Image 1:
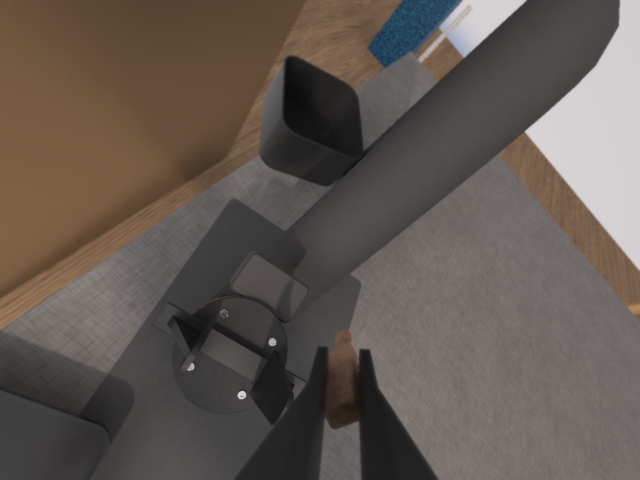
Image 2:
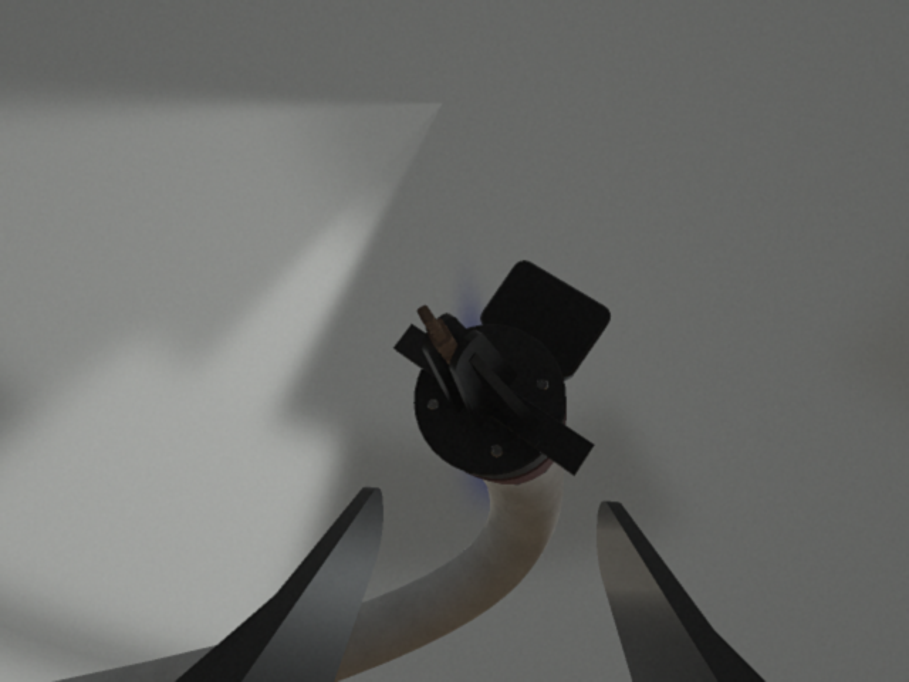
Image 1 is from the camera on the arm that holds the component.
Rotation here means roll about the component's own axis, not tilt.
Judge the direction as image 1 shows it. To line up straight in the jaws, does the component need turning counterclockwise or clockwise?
Clockwise

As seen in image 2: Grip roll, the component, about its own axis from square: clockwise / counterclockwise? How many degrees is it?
Clockwise, 27°
